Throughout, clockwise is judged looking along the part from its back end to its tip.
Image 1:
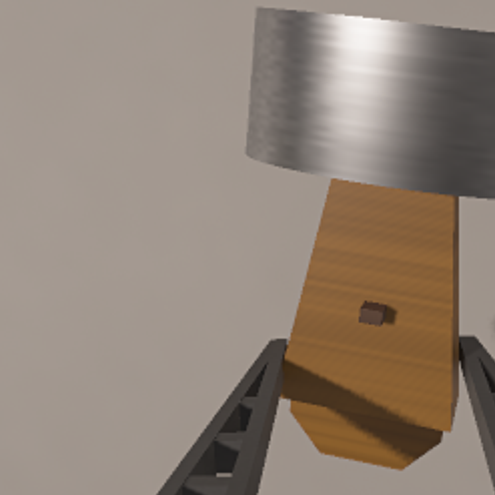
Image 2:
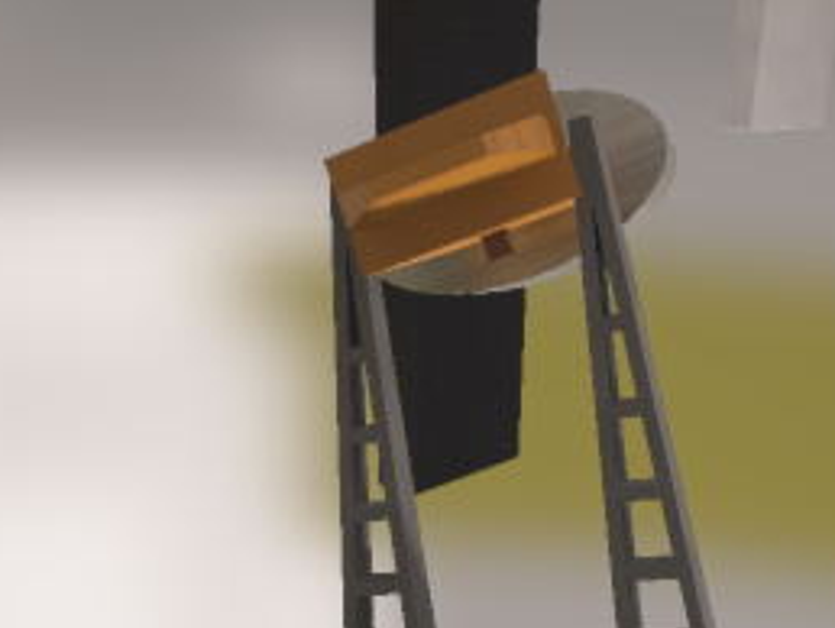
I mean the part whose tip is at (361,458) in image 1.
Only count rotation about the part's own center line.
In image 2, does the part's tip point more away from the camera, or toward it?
toward
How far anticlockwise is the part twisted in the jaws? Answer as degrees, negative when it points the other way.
-11.6
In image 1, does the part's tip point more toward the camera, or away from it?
away
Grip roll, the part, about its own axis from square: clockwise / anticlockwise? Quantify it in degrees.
clockwise, 11.6 deg
